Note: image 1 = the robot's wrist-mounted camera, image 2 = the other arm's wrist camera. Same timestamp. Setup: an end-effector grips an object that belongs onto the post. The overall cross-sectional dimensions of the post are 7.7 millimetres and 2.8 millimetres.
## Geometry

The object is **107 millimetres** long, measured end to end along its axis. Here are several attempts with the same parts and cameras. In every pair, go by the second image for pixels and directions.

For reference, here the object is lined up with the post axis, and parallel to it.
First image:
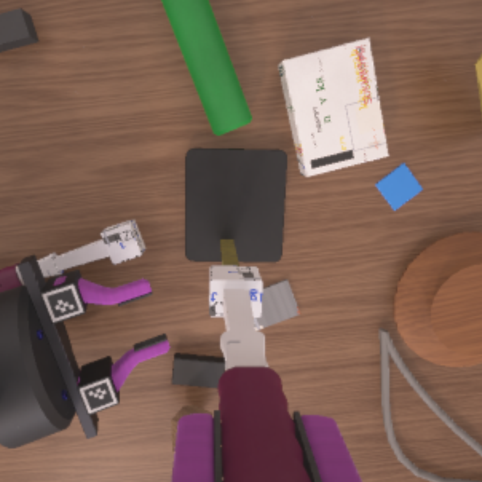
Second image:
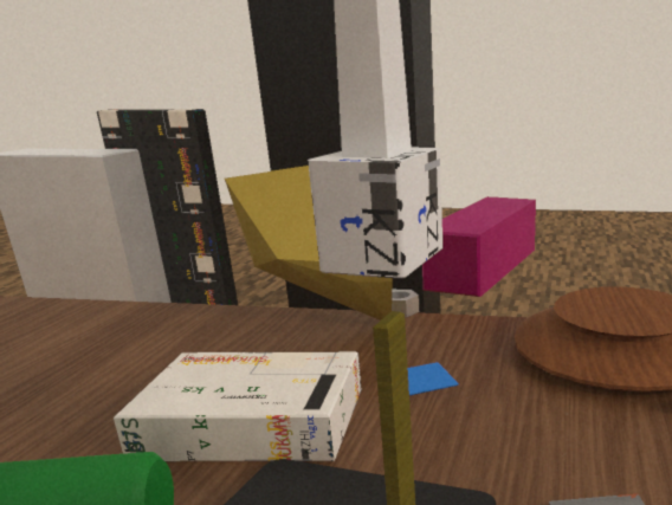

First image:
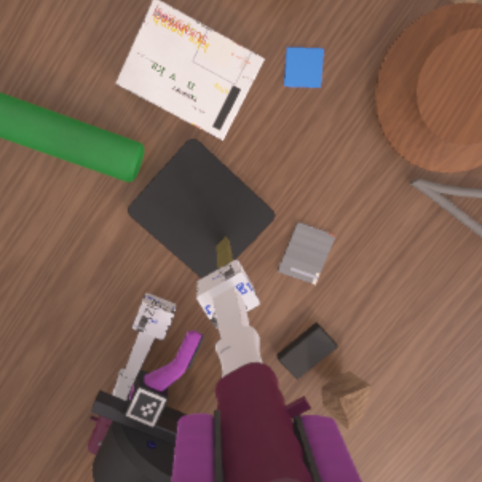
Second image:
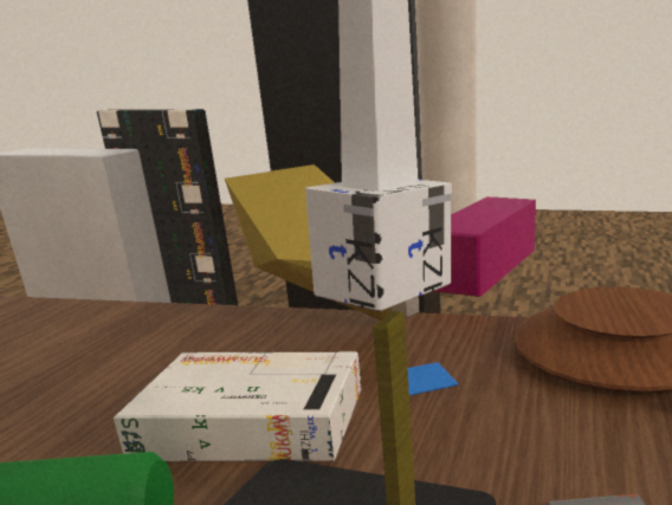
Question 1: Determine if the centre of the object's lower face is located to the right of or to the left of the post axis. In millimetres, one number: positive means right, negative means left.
-0.4
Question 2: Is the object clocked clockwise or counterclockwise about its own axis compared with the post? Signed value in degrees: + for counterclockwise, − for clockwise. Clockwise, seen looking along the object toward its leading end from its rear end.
-17
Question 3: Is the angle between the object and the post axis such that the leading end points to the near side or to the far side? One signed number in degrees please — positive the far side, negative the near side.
-1
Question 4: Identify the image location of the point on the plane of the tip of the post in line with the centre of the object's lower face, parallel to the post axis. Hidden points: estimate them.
(387, 320)
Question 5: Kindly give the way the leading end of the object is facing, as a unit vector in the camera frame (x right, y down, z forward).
[-0.02, 0.92, 0.38]

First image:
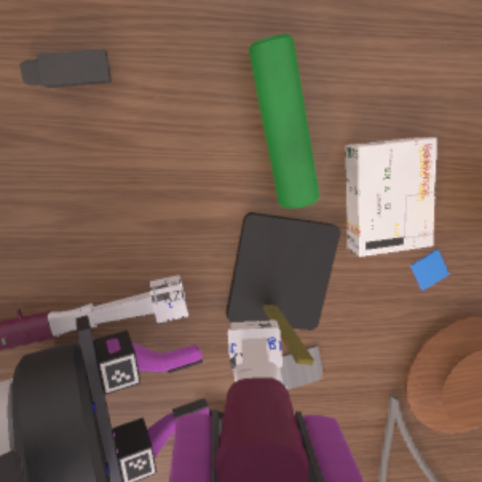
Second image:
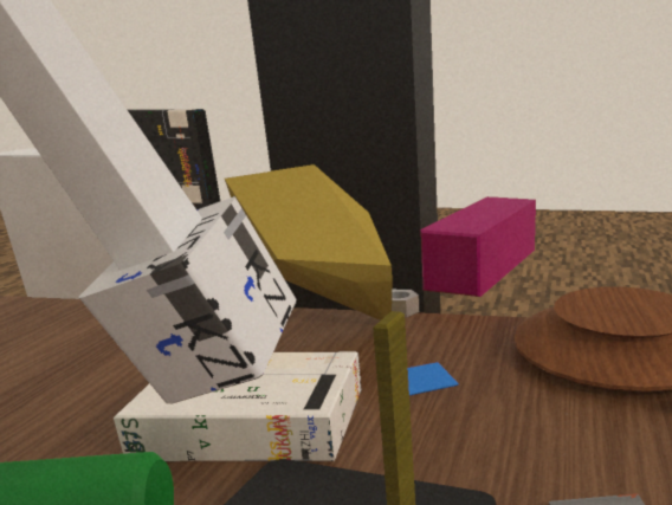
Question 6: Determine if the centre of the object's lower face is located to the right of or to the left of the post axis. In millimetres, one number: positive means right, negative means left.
-23.8
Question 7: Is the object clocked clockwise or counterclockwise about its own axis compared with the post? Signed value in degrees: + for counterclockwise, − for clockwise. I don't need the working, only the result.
+14
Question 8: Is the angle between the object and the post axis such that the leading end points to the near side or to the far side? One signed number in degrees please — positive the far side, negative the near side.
+6
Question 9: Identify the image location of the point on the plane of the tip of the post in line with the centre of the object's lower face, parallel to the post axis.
(241, 375)
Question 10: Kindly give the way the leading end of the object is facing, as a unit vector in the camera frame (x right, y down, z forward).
[0.33, 0.77, 0.55]

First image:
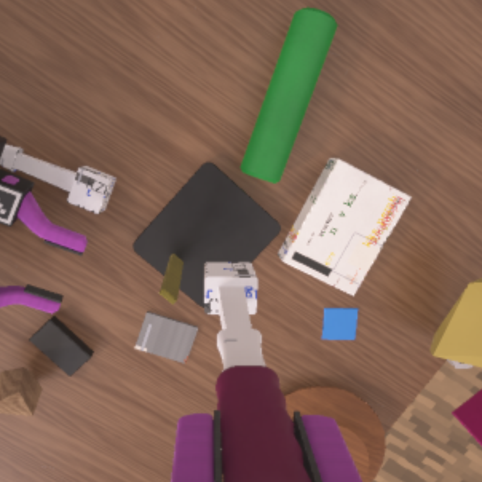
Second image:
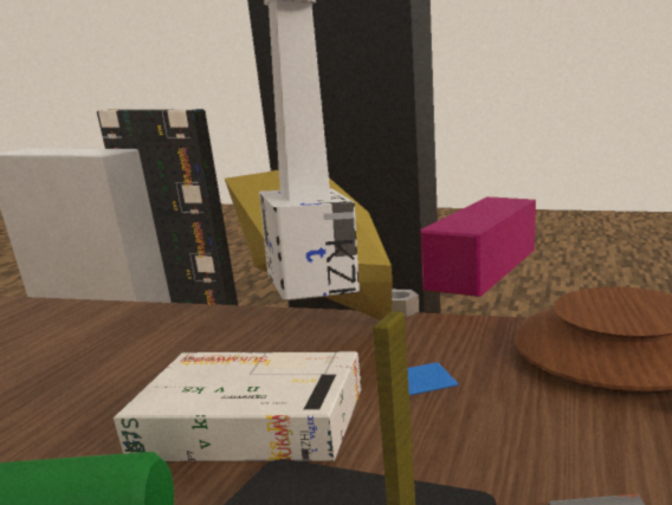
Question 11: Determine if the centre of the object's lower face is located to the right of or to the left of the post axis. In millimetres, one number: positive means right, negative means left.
-13.7
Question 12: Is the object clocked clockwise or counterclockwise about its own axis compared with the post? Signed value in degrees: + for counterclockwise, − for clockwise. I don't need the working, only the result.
+41
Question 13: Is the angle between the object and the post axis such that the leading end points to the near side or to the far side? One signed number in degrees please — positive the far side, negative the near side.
-1
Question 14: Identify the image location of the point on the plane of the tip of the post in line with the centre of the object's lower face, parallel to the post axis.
(312, 285)
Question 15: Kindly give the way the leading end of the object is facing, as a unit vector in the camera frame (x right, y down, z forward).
[-0.02, 0.92, 0.39]

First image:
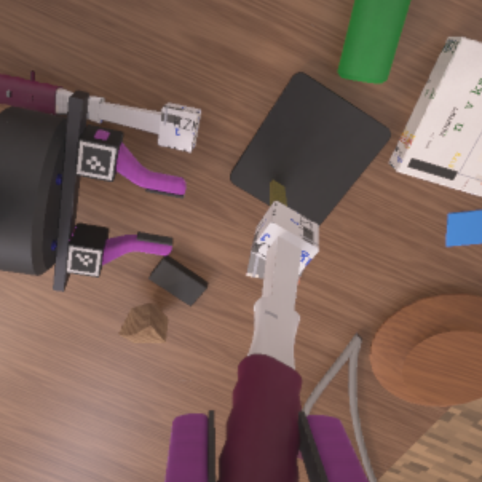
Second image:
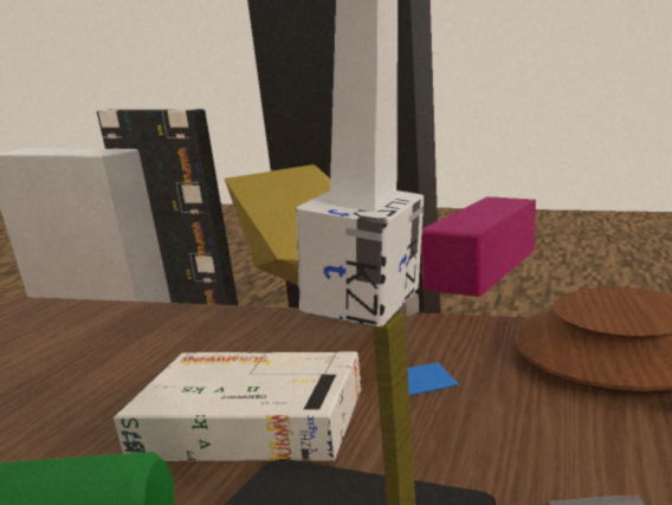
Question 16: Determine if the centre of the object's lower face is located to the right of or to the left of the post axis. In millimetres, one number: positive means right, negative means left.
-4.4
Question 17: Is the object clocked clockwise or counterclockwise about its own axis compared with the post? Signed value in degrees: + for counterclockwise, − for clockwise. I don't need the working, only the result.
+2
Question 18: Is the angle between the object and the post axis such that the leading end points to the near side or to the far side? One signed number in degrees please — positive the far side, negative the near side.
+5
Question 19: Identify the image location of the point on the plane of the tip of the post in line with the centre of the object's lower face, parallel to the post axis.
(363, 316)
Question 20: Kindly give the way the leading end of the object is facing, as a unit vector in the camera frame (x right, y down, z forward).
[-0.10, 0.88, 0.47]
